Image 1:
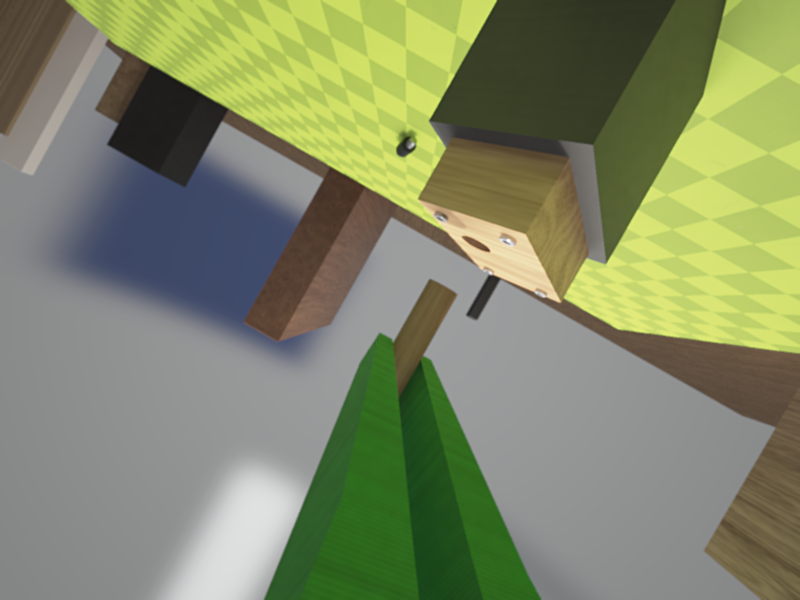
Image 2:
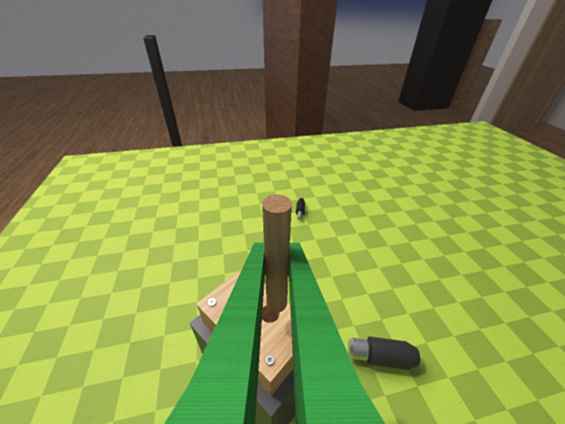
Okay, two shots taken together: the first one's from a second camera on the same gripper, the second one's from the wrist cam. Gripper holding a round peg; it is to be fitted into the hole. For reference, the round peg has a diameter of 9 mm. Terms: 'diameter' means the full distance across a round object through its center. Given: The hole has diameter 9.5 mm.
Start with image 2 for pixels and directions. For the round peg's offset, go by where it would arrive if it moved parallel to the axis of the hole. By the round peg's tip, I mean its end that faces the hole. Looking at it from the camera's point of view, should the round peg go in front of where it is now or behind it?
behind

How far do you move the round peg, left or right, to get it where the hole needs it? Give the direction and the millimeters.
3.2 mm left

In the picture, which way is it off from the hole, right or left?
right

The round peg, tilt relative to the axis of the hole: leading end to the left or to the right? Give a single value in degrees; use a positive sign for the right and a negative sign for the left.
0
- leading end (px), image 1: [443, 286]
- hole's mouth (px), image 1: [475, 243]
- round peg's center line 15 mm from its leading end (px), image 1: [416, 334]
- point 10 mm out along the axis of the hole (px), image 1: [458, 274]
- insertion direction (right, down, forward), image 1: [0.49, -0.87, -0.01]
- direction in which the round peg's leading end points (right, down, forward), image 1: [0.49, -0.87, -0.01]
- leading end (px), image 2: [276, 303]
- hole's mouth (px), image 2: [269, 313]
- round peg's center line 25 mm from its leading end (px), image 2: [276, 266]
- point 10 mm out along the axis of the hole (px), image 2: [269, 302]
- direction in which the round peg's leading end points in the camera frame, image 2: [-0.02, 0.77, 0.64]
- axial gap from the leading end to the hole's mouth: 15.8 mm
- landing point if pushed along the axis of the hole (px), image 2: [276, 321]
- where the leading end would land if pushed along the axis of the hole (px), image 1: [471, 237]
